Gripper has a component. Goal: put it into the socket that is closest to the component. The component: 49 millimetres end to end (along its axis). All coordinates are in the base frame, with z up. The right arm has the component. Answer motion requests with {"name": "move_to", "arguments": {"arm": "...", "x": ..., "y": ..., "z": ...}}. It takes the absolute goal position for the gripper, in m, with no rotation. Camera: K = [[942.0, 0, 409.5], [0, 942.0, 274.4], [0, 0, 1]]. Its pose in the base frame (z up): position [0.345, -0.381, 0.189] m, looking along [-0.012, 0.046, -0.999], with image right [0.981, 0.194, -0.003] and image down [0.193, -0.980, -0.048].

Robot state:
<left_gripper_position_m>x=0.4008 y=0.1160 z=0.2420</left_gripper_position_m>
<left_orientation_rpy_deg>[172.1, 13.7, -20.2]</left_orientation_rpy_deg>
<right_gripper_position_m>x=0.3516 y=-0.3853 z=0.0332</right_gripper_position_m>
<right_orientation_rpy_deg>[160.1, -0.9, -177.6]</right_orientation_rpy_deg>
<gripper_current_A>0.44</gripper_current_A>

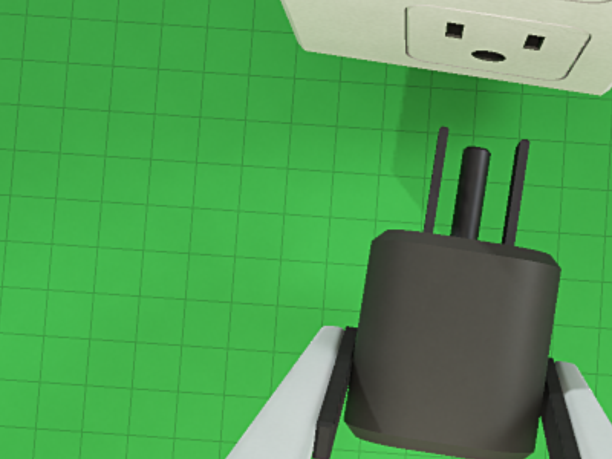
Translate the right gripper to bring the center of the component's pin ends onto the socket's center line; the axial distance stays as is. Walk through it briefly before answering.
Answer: Now at x=0.3516 y=-0.3853 z=0.0332
Move by x=-0.0006 y=0.0000 z=0.0006
x: 0.3516 - 0.0006 = 0.3510
y: -0.3853 + 0.0000 = -0.3853
z: 0.0332 + 0.0006 = 0.0338
So: {"name": "move_to", "arguments": {"arm": "right", "x": 0.3510, "y": -0.3853, "z": 0.0338}}
